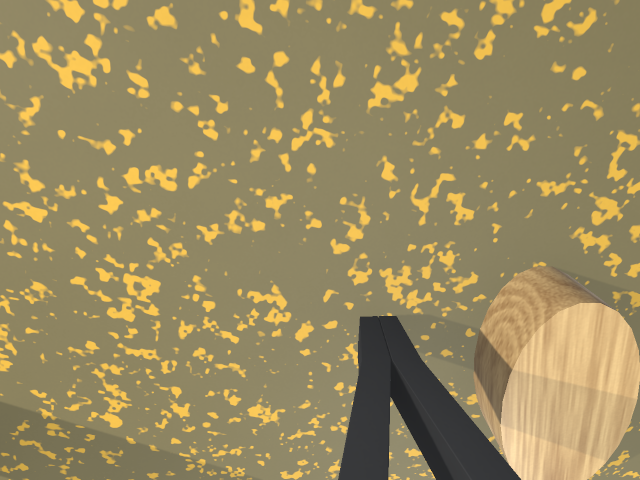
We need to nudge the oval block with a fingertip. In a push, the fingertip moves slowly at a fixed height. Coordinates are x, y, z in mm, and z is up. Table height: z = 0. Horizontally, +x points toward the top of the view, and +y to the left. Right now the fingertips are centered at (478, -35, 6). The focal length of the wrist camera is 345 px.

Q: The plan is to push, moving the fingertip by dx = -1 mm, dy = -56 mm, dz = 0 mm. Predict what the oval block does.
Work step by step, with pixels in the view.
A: The push goes from (376, 331) to (573, 328).
In the view, it goes mostly right.
The center of mass is at (548, 388). Projected to the push's height, it's at (542, 381).
The push's line passes above the center of mass.
Pushing right, above the center of mass, turns it clockwise.
Answer: It slides, and turns clockwise by about 35° (seen from above).
